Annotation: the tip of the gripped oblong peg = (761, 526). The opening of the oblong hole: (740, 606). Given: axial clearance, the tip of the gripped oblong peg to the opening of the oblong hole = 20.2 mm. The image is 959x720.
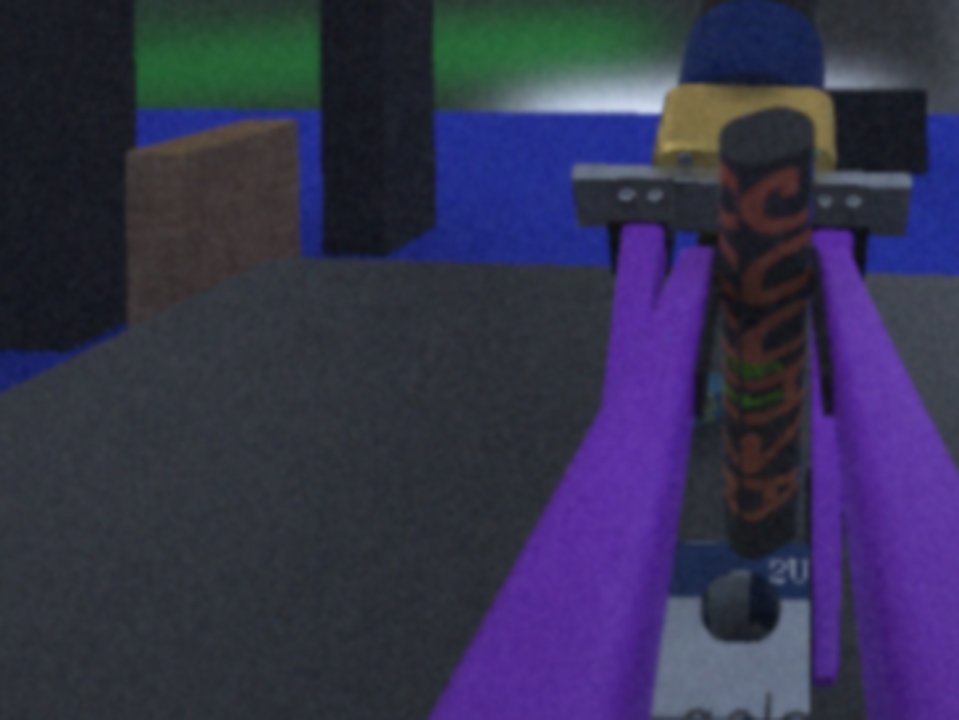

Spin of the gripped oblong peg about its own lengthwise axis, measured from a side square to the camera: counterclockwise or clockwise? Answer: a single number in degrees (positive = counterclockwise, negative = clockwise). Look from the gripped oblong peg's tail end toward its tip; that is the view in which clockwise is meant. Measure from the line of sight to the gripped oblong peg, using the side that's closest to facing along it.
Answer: 26
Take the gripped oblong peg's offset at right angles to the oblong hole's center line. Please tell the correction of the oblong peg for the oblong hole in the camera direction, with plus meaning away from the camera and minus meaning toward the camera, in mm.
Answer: -3.2 mm
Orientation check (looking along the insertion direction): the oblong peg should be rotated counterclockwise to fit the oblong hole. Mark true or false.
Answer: False
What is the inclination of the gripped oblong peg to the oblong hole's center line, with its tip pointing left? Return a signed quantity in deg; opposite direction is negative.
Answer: 0
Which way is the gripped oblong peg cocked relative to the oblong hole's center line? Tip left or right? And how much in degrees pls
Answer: 0°
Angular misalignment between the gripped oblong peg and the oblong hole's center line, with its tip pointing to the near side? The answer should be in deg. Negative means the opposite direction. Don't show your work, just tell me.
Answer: 1
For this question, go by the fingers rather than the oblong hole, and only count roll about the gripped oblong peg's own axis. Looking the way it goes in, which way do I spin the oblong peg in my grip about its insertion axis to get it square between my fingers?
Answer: Clockwise
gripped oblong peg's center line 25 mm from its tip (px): (763, 439)
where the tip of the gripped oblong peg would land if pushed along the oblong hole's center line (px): (760, 587)
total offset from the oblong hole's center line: 4.8 mm
